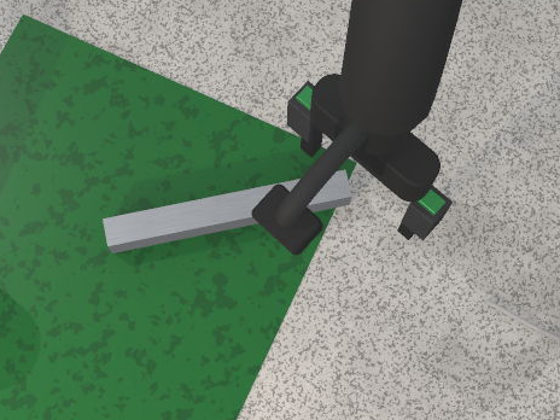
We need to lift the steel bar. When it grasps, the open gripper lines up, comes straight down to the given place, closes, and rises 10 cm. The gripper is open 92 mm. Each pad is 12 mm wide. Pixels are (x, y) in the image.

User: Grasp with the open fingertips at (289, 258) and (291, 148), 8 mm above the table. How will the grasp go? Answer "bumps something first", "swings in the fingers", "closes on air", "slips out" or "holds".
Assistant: swings in the fingers
